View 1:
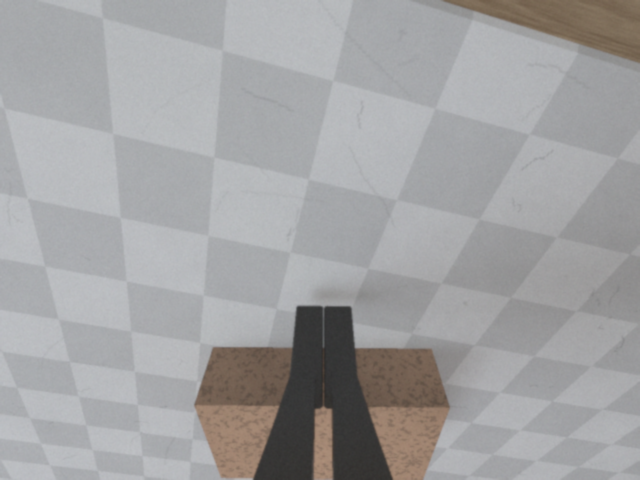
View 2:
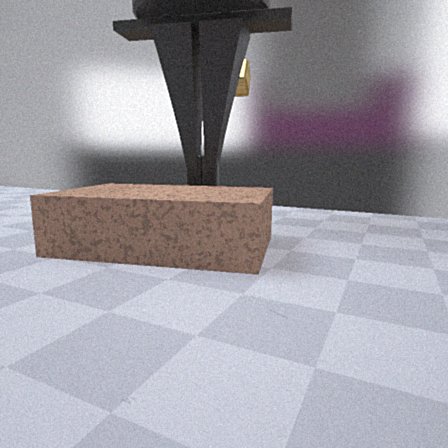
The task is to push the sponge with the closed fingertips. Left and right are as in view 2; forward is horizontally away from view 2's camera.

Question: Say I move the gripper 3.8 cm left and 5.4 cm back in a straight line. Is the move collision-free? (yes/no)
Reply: no
